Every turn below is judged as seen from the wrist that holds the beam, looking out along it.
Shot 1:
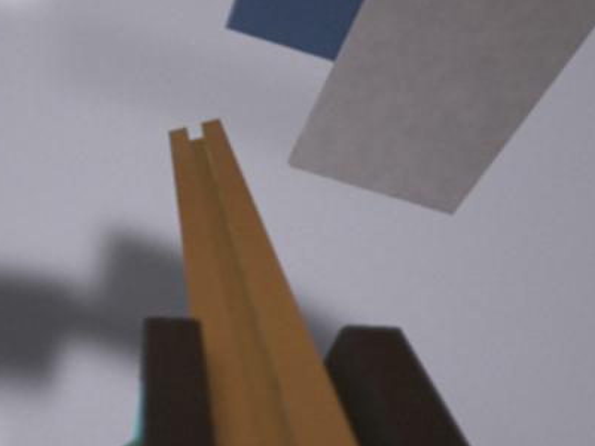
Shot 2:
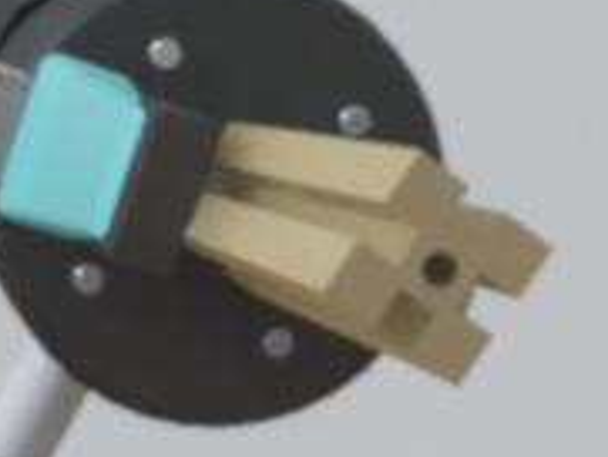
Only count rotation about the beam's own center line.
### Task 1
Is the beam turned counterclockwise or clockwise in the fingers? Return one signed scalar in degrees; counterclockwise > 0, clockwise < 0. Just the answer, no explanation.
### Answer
+16
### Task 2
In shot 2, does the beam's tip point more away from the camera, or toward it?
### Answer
toward
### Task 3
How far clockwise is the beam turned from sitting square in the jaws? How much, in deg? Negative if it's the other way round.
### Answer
-16
